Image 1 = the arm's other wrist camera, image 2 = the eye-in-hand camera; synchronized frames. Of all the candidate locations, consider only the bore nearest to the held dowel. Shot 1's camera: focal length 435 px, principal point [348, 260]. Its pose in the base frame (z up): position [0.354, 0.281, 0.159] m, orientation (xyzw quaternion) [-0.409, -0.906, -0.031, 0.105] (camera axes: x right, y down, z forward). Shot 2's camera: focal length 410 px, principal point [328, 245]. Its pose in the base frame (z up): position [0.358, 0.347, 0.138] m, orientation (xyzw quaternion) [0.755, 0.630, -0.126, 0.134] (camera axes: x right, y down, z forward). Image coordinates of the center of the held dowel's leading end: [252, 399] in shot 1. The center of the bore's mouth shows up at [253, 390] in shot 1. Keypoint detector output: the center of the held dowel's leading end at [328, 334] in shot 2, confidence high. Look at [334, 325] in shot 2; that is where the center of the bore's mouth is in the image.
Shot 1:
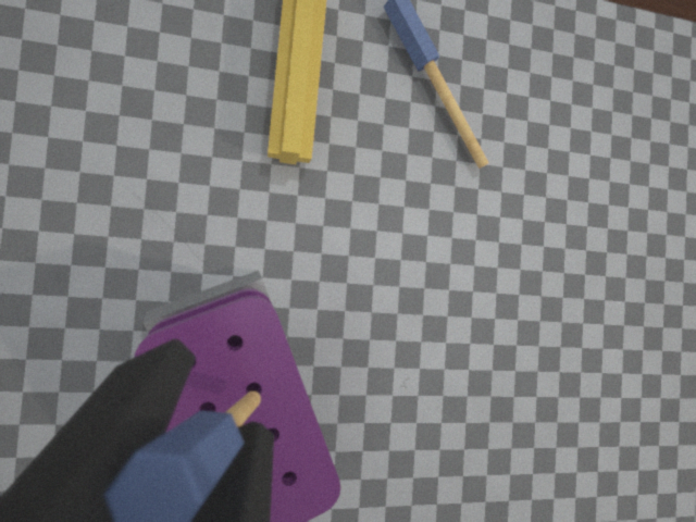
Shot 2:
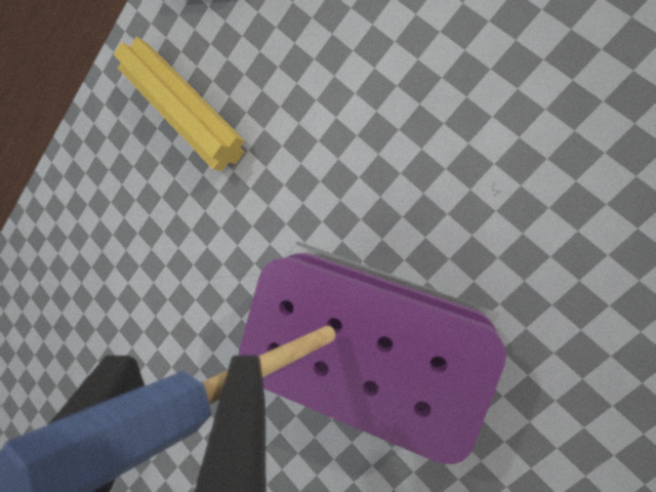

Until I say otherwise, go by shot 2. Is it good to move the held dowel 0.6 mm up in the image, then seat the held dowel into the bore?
No. Tilt the held dowel's back end 17.9° right, pivoting on its tip. Then make that move, and guide it straight in.
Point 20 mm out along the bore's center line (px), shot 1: [257, 420]
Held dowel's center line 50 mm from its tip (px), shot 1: [204, 448]
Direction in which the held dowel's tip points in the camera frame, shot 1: [-0.06, 0.16, 0.99]
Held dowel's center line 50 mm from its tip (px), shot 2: [165, 412]
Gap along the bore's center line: 6.2 mm
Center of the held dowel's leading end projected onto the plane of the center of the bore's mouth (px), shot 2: [333, 327]
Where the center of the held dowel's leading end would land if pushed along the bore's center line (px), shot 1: [251, 391]
